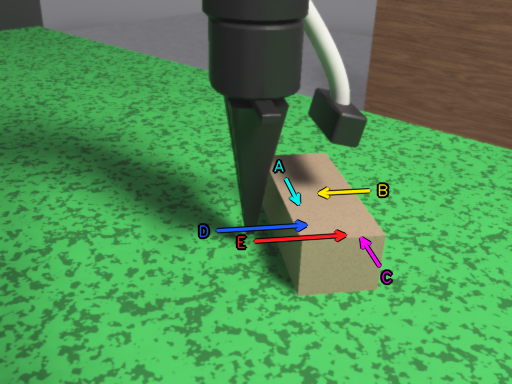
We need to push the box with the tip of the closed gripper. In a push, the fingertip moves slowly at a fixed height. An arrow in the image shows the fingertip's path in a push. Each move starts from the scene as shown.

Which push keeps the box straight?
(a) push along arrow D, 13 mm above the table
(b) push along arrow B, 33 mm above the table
(a)
